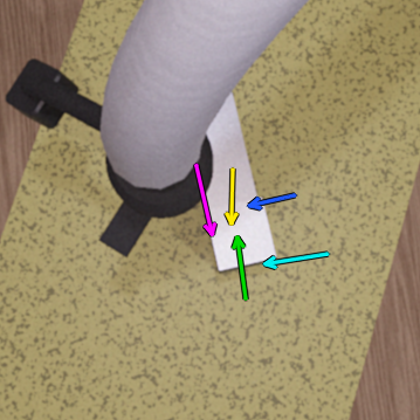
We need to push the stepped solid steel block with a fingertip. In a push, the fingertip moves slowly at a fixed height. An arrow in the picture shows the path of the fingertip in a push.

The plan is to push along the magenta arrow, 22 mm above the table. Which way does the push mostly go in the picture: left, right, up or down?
down

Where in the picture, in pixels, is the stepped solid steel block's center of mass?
(232, 208)

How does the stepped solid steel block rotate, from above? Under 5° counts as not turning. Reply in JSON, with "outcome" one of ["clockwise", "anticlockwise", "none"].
{"outcome": "anticlockwise"}
